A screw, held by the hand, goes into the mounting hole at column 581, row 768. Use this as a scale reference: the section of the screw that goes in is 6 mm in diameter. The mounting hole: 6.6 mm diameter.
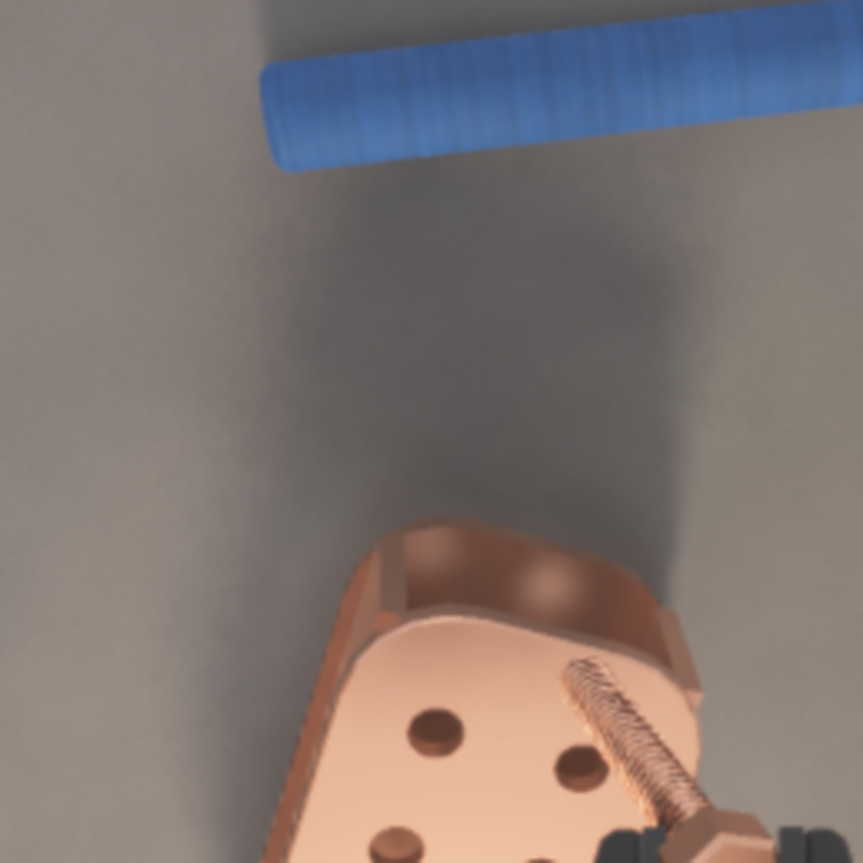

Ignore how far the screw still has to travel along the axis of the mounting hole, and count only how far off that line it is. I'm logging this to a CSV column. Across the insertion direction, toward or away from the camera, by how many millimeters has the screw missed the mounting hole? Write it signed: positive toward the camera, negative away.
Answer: 16.5

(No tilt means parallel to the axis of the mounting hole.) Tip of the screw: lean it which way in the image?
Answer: Right
